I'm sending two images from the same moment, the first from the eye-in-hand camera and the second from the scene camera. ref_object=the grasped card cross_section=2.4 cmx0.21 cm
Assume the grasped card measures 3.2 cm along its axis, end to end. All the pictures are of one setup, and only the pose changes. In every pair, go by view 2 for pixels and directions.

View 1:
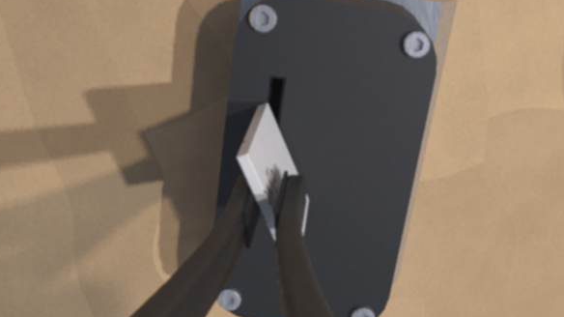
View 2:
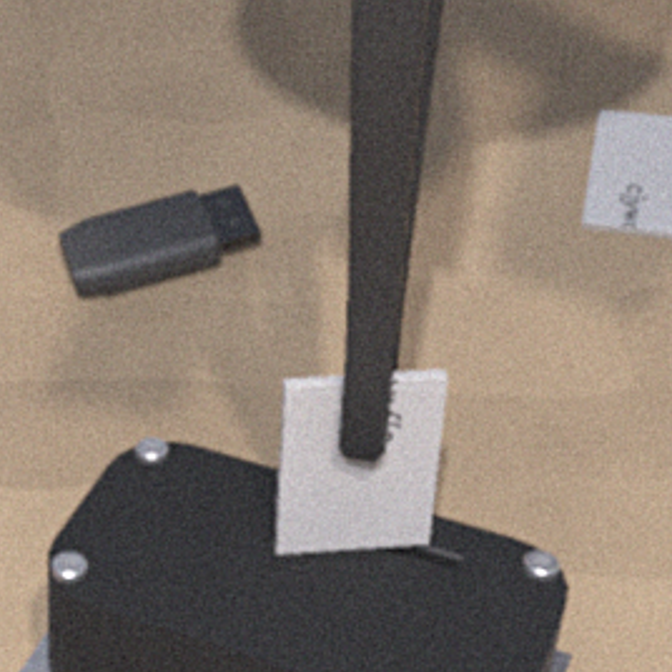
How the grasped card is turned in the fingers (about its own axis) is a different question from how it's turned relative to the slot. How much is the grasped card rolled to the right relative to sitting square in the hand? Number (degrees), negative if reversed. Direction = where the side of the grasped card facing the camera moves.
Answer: +20
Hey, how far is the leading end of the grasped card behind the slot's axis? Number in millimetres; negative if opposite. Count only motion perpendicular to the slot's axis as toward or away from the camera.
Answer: -2.8
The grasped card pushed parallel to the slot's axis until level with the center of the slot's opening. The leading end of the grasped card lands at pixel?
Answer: (351, 547)

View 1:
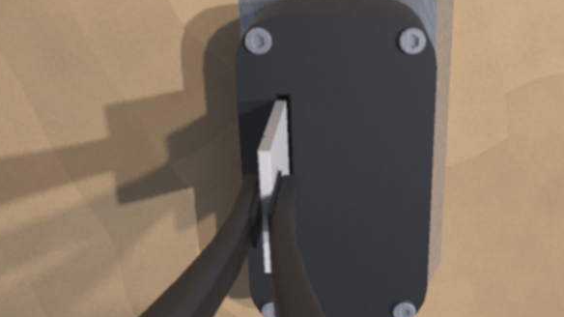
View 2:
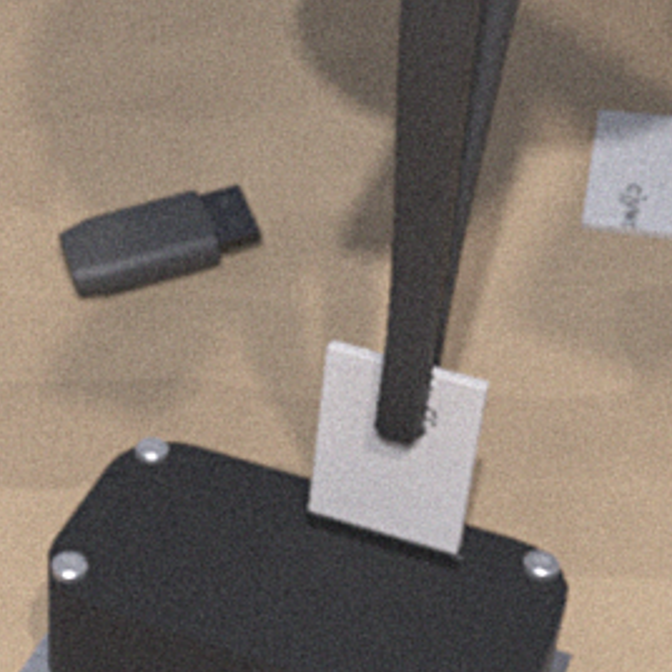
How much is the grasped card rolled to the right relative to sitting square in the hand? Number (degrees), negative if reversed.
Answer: 0
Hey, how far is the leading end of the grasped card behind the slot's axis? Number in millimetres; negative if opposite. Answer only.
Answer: 0.0
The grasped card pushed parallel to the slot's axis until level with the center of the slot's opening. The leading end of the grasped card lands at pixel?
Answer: (381, 540)

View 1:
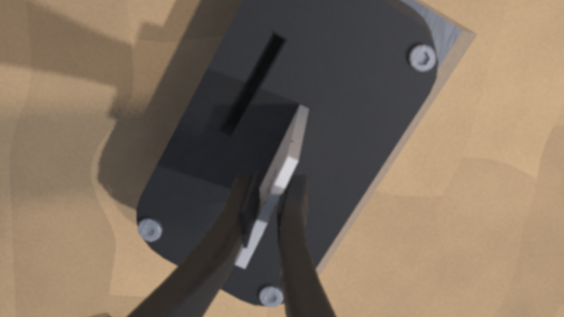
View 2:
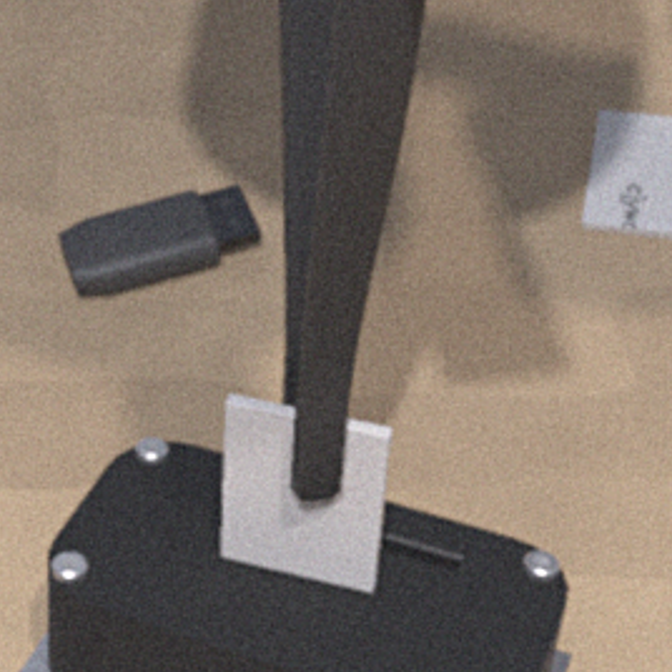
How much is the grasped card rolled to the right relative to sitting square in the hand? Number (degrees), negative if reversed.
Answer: -26
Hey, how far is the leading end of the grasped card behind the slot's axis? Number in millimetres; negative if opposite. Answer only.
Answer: -10.2
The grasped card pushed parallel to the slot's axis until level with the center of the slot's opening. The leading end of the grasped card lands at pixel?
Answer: (297, 572)

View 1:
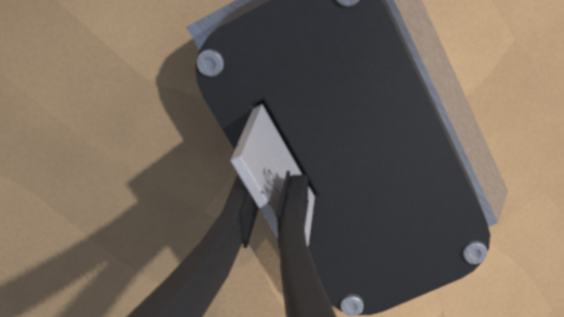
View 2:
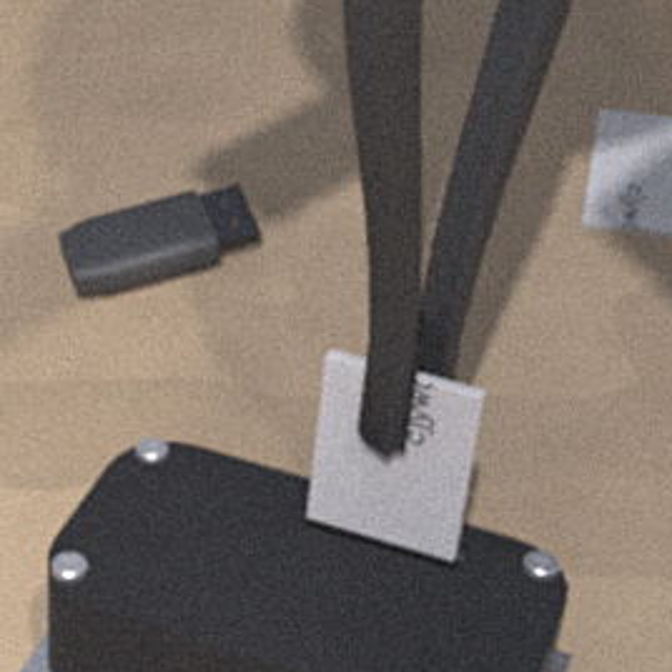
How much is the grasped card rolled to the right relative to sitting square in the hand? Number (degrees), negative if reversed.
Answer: +27
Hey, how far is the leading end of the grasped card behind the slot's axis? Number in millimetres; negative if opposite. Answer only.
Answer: +0.2
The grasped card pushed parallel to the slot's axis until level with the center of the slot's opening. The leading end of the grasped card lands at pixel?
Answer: (380, 539)

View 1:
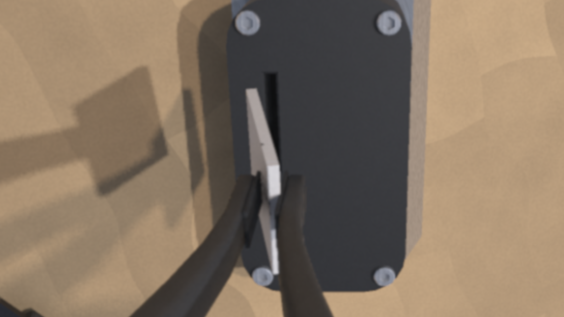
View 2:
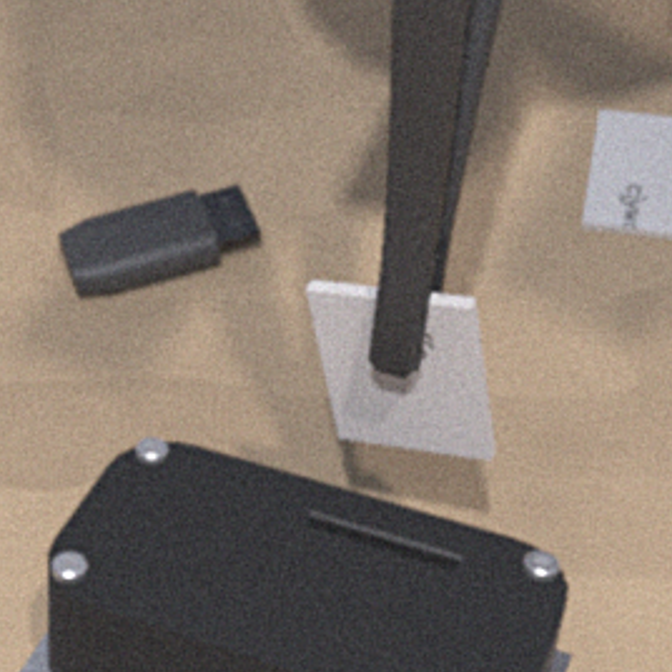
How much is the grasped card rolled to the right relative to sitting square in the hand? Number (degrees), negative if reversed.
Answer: -1
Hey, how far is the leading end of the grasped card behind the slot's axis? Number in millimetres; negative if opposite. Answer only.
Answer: +1.2
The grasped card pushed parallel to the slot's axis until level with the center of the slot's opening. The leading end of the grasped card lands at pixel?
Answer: (401, 538)

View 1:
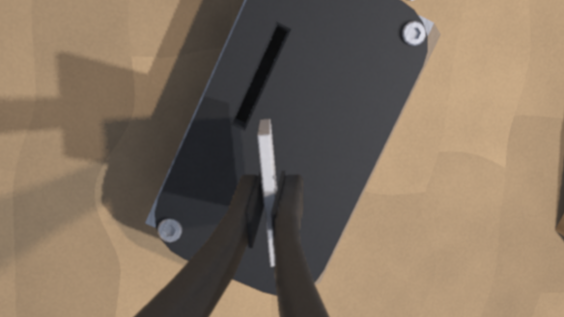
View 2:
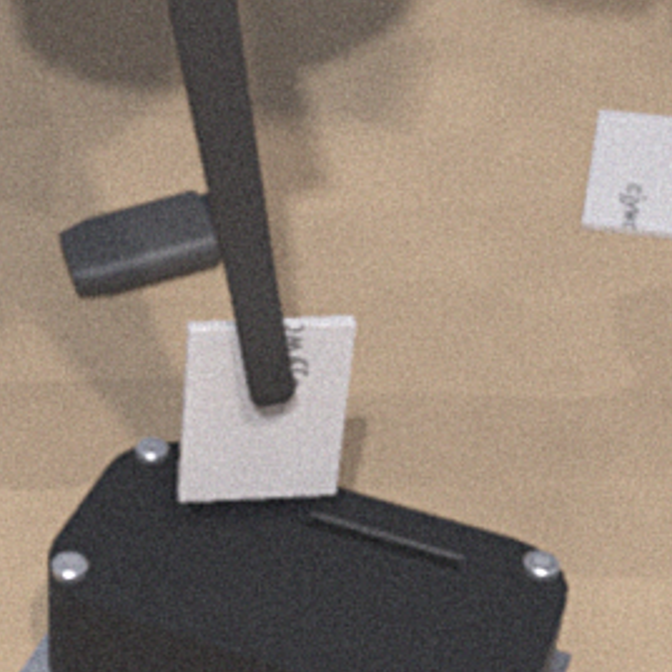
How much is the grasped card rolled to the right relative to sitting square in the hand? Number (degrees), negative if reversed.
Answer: +4
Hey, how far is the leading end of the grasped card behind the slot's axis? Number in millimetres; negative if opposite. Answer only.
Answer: -5.8
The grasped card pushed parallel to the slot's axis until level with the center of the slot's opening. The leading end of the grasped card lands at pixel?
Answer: (251, 548)
